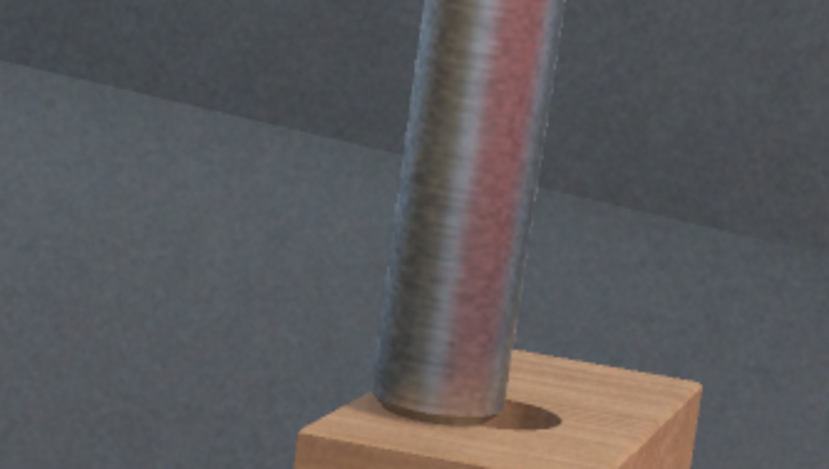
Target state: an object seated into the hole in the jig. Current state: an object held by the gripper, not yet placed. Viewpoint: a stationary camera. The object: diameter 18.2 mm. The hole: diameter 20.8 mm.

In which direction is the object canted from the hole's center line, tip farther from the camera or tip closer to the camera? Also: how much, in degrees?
1° farther
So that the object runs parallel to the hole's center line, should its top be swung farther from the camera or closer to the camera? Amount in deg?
1° farther
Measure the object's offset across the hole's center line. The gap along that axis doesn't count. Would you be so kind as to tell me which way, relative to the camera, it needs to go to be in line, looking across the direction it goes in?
Away from the camera
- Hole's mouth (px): (487, 411)
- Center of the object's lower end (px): (435, 411)
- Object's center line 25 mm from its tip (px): (461, 230)
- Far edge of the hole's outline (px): (489, 396)
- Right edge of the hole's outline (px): (562, 421)
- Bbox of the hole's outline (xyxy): [413, 393, 561, 430]
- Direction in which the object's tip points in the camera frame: [-0.15, 0.97, 0.21]
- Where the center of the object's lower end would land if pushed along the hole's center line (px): (435, 413)
